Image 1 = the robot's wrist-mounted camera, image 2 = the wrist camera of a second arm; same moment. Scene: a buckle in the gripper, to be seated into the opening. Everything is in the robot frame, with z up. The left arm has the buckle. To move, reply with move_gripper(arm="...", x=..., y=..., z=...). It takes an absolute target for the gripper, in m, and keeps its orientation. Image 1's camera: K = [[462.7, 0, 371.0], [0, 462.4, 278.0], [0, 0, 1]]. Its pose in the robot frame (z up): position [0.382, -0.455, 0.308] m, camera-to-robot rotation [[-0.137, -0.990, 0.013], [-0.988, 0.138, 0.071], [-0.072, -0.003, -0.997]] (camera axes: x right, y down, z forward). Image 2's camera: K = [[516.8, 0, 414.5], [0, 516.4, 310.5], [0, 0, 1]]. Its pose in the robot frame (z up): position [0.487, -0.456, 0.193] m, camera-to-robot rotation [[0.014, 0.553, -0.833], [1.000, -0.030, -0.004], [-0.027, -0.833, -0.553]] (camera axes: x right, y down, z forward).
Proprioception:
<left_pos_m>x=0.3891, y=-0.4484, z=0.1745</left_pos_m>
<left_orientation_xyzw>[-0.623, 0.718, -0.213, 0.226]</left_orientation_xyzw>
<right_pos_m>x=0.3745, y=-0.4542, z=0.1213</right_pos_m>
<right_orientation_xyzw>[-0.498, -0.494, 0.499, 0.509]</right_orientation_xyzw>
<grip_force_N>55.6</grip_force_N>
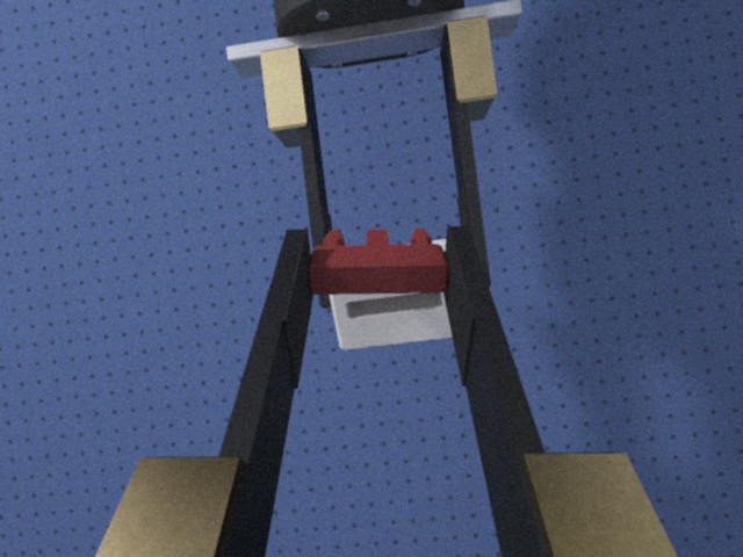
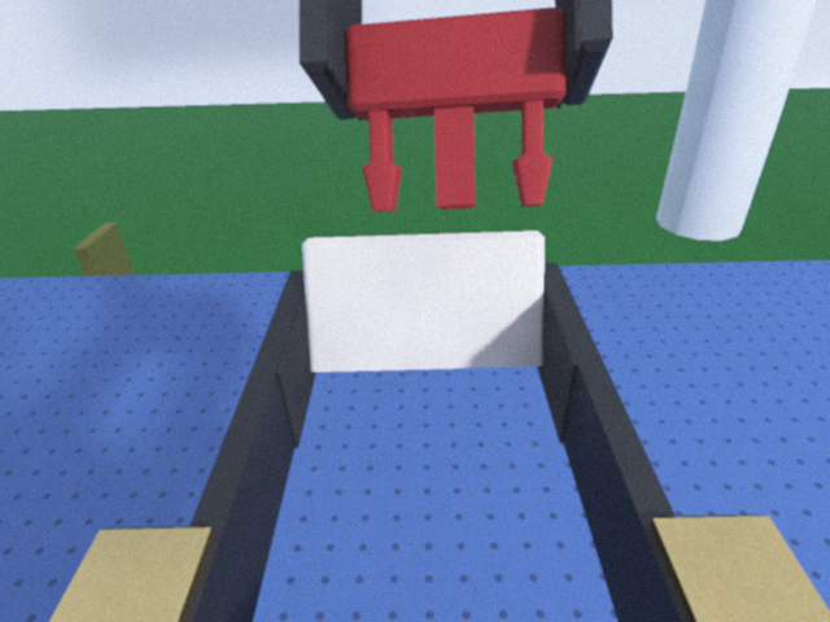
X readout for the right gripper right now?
0.3745 m

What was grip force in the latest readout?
55.6 N

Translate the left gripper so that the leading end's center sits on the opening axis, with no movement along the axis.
move_gripper(arm="left", x=0.3637, y=-0.4503, z=0.1624)
